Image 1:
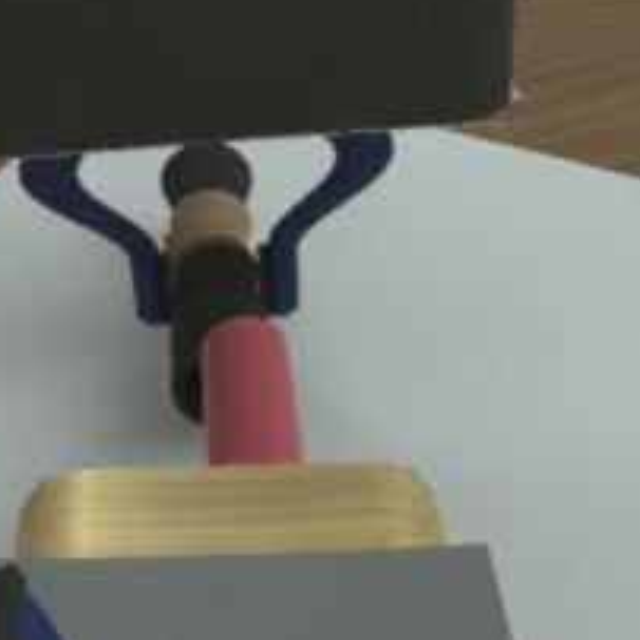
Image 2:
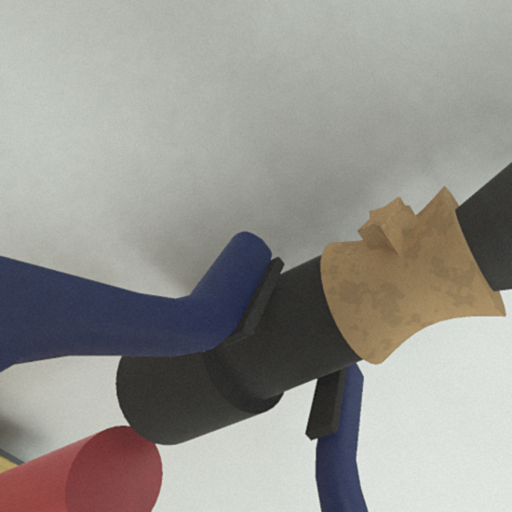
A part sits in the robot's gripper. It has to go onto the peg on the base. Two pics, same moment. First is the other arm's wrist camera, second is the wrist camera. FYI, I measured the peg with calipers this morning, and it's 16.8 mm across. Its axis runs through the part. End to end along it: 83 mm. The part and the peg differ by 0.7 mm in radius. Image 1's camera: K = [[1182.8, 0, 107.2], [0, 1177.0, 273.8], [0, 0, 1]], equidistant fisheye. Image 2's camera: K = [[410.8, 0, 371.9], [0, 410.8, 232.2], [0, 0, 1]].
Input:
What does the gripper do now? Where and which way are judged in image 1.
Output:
Shift the part 4.5 mm right and 14.4 mm towards the camera. Then slide it straight on.
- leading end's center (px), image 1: (225, 390)
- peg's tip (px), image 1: (244, 351)
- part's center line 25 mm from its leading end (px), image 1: (218, 316)
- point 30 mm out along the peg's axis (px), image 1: (235, 263)
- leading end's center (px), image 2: (170, 382)
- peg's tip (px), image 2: (118, 479)
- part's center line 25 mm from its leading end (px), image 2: (274, 337)
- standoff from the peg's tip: 6.0 mm
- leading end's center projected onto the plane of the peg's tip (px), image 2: (148, 392)
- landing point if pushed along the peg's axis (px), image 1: (226, 409)
